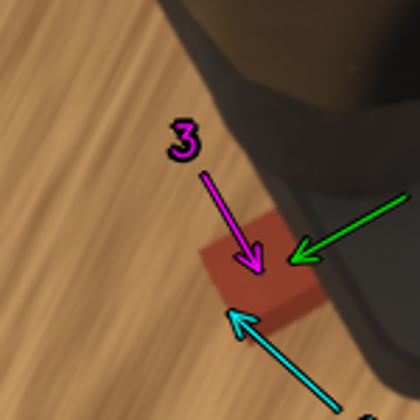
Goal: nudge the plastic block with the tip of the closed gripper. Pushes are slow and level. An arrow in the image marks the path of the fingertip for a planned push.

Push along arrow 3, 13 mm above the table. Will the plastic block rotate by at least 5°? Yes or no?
No
